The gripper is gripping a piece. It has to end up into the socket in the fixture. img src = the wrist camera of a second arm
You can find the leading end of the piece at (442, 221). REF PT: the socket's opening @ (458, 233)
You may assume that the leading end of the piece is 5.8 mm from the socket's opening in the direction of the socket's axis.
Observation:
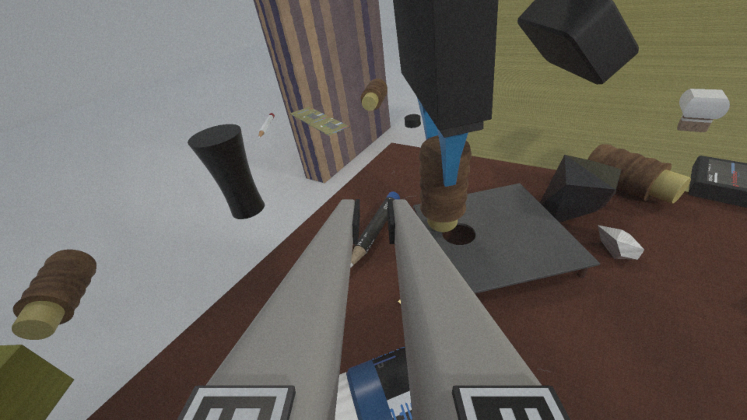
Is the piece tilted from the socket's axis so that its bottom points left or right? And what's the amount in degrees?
left, 1°
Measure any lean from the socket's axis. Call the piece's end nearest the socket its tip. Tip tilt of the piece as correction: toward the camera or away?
As correction, the tip should be tilted 5° toward the camera.
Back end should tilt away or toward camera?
away
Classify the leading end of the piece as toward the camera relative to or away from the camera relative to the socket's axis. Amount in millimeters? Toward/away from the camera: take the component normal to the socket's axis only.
away, 7.4 mm
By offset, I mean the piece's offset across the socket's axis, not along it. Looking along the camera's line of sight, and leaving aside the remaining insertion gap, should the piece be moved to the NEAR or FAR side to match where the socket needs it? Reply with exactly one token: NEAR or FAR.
NEAR
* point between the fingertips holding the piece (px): (441, 169)
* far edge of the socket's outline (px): (458, 222)
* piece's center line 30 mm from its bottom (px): (443, 195)
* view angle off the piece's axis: 45°
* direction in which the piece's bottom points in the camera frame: [0.12, 0.72, 0.69]
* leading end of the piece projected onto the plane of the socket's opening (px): (442, 227)
